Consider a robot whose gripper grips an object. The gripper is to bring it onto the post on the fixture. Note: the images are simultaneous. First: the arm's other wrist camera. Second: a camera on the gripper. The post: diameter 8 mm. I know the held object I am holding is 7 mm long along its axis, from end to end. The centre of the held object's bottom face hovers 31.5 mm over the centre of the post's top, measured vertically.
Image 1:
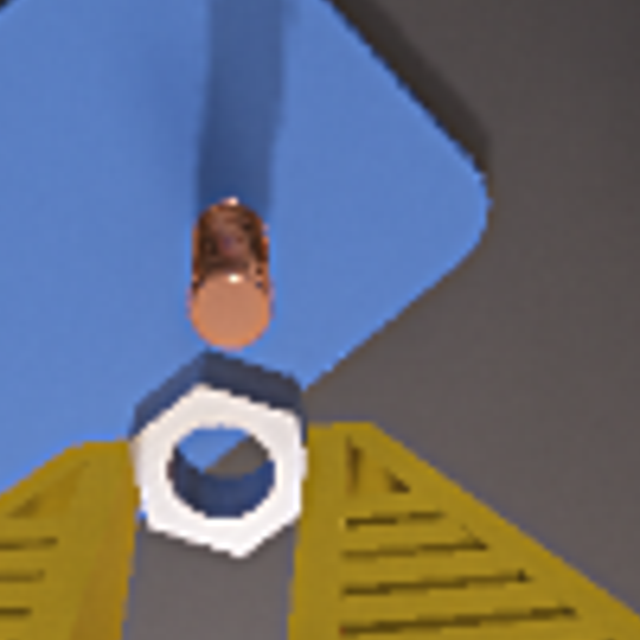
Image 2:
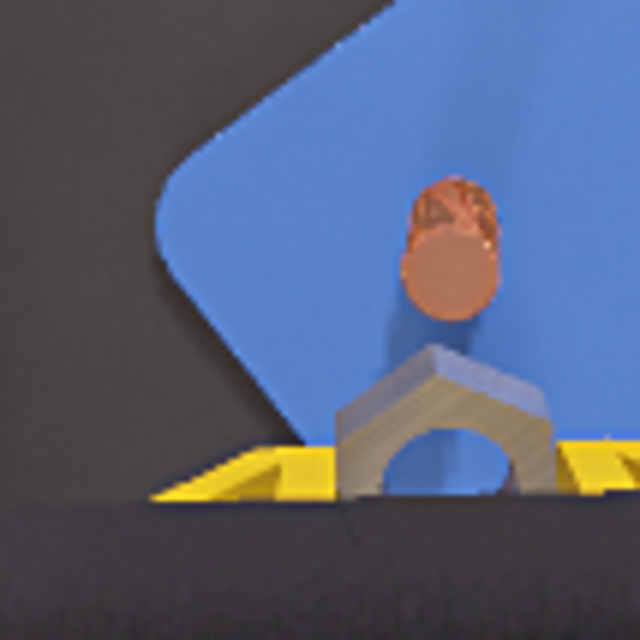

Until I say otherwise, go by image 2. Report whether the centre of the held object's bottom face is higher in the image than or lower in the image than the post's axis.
Lower
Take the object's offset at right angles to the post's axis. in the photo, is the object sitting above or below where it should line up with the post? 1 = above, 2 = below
2
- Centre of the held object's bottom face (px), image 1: x=226, y=430
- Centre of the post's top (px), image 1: x=230, y=312
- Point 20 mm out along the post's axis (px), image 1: x=232, y=405
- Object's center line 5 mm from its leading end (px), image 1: x=222, y=461
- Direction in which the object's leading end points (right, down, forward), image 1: [0.02, -0.35, 0.94]
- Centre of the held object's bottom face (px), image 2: x=444, y=455
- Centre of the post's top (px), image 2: x=450, y=275
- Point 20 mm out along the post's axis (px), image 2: x=445, y=347
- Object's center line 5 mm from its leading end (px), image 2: x=448, y=483
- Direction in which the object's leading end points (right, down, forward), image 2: [-0.01, -0.38, 0.93]
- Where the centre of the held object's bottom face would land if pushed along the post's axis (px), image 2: x=452, y=318
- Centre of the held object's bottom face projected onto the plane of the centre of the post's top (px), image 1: x=224, y=278
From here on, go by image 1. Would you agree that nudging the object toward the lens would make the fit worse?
Yes
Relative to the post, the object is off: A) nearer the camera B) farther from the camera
A
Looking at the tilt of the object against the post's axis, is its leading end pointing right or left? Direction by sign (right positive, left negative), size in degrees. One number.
4
